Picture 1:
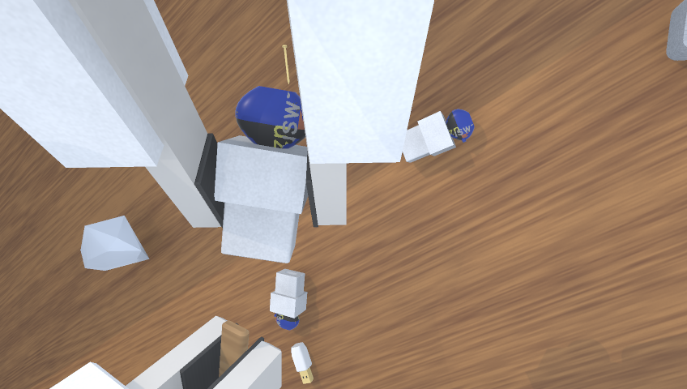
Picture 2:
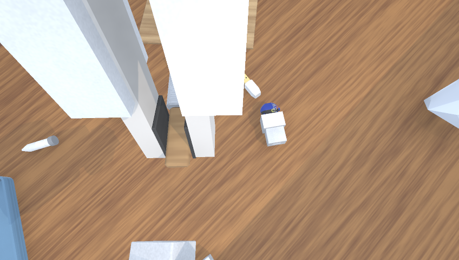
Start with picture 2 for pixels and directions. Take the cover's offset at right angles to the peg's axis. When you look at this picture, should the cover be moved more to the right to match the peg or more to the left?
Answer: right
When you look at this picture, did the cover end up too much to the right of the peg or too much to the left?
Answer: left
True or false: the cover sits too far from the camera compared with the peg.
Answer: True
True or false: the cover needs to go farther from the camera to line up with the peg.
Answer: False
